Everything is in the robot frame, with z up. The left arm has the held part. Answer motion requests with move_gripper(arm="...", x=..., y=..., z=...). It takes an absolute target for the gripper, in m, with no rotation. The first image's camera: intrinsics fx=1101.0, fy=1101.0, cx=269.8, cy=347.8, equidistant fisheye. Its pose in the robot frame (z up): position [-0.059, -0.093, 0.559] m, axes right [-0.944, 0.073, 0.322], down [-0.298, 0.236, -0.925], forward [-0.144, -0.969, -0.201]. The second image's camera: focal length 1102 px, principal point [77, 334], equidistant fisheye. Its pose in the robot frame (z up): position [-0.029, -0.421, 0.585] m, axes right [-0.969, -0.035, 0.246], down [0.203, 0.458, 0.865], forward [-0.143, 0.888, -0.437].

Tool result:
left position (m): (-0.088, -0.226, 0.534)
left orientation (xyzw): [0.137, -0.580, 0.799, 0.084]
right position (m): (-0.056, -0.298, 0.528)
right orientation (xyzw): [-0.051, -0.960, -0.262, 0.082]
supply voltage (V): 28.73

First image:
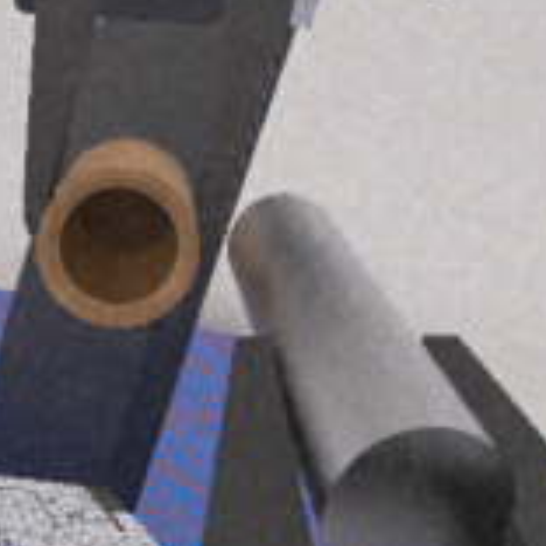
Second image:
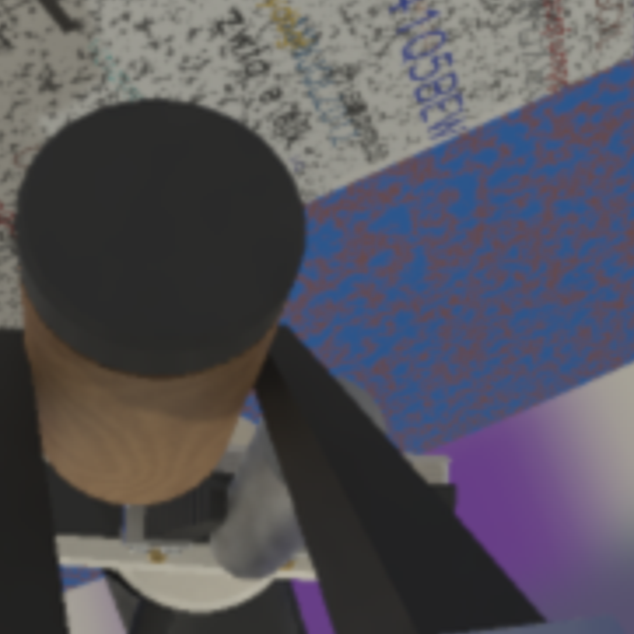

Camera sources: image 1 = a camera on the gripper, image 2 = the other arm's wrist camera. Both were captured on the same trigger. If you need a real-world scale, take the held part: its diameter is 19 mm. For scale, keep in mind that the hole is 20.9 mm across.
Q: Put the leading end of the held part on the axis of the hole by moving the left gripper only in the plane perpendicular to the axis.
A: move_gripper(arm="left", x=-0.062, y=-0.225, z=0.524)
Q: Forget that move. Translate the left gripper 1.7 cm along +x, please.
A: move_gripper(arm="left", x=-0.071, y=-0.226, z=0.534)
